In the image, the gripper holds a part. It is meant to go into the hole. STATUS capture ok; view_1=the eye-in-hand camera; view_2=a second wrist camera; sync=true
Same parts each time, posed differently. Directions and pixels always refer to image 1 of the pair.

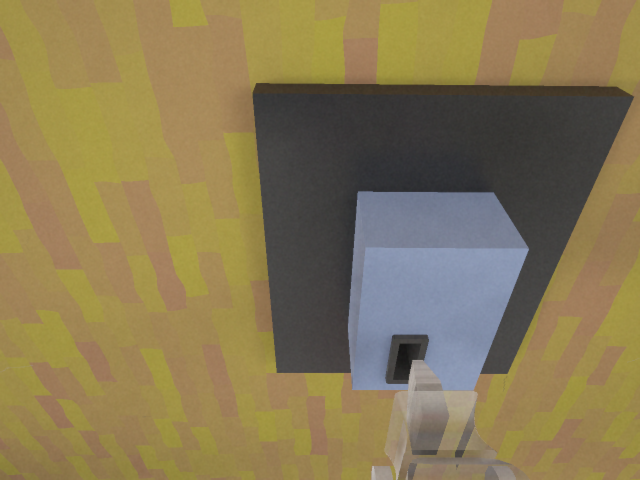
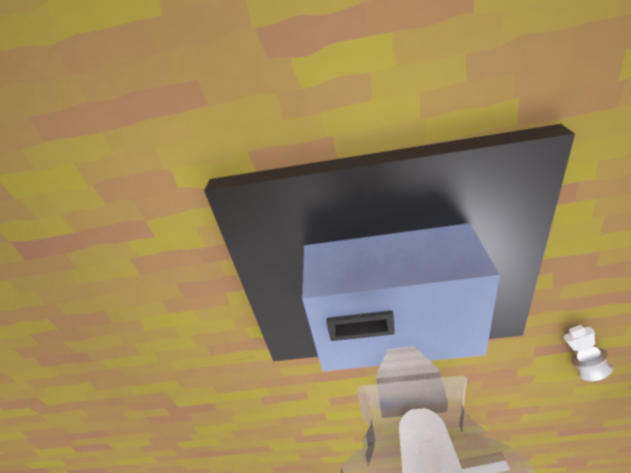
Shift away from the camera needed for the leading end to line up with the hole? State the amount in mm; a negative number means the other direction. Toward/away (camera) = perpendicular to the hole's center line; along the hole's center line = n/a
11.9

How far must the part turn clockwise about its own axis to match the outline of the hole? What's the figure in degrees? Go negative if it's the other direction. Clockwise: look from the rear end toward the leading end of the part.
1

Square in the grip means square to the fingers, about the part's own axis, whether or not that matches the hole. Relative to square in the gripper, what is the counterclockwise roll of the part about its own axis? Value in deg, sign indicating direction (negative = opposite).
0

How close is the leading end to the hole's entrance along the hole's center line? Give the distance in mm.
11.2 mm

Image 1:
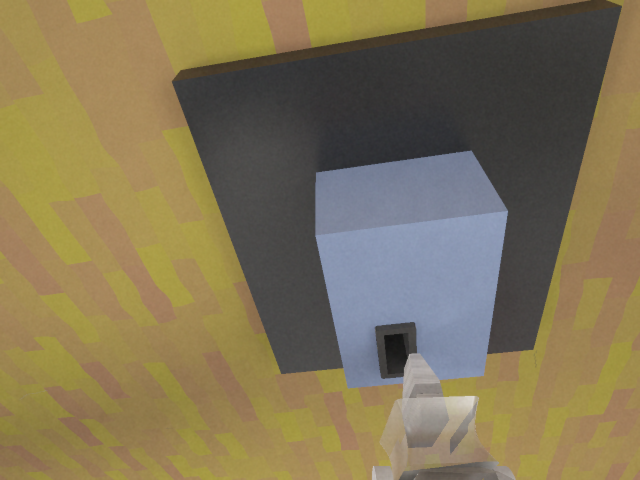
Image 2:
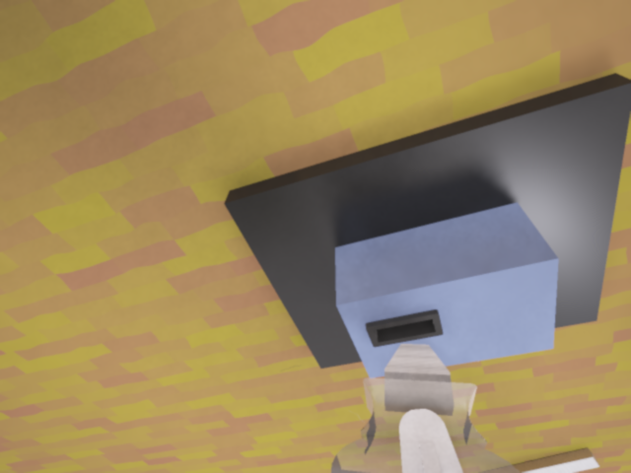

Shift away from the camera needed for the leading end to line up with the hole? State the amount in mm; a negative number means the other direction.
1.7

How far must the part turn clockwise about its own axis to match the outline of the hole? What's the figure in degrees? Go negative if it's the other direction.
-11

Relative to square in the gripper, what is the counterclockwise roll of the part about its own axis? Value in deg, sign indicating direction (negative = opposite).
-2

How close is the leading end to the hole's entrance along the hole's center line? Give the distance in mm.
4.0 mm

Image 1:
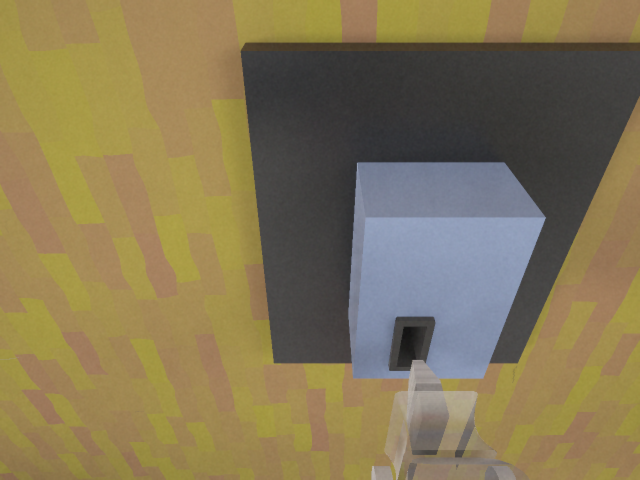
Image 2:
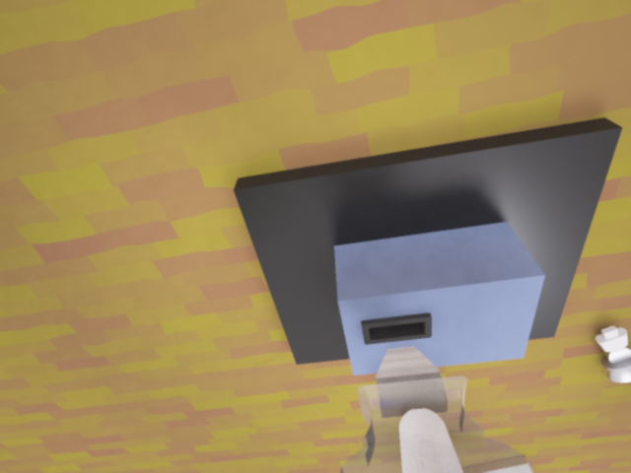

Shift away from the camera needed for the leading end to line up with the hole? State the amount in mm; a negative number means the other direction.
0.0

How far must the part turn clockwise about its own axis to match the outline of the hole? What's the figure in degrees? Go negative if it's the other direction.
0

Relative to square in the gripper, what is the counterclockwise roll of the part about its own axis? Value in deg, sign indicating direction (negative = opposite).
0

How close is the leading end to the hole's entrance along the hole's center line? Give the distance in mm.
7.7 mm

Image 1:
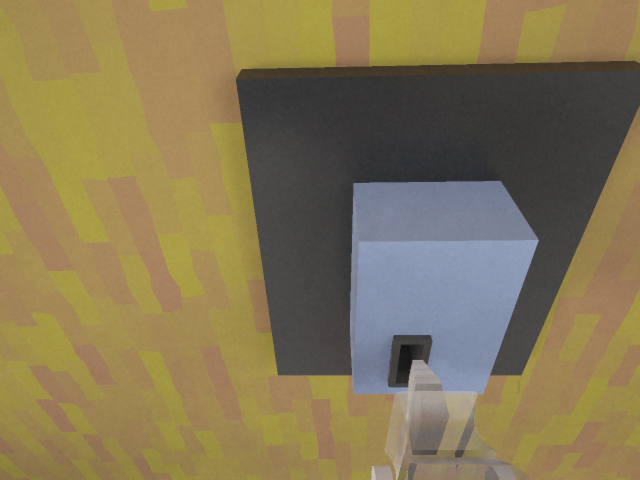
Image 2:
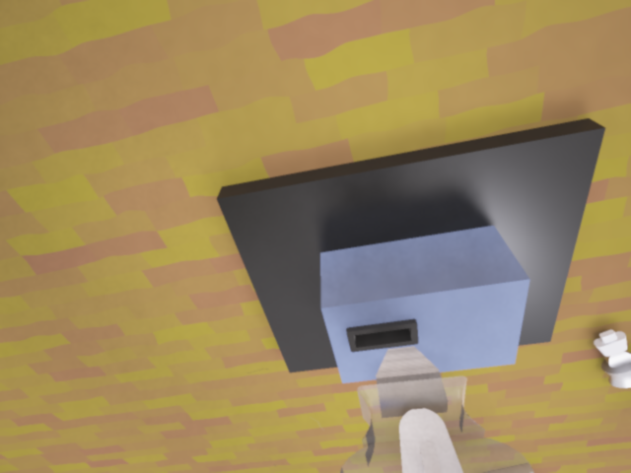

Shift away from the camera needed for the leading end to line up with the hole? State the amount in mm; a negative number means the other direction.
4.9

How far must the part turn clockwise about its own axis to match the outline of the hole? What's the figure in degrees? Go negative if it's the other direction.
-1

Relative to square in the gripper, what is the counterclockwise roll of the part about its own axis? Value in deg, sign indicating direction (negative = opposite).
0

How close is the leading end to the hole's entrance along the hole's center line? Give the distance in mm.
5.3 mm

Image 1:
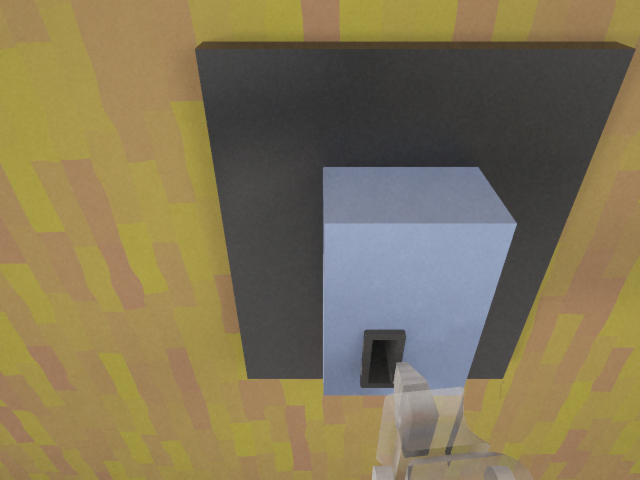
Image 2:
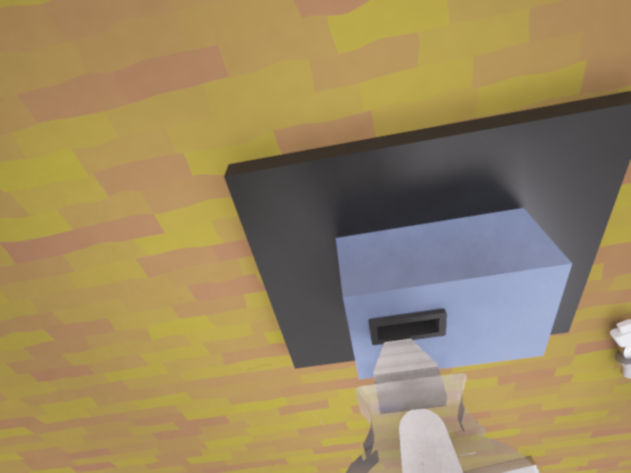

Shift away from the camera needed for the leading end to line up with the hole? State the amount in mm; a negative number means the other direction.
-4.5

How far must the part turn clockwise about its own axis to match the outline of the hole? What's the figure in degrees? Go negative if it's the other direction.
0

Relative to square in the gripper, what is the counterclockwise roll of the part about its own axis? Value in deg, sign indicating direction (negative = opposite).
0

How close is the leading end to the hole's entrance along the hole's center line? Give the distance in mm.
0.3 mm
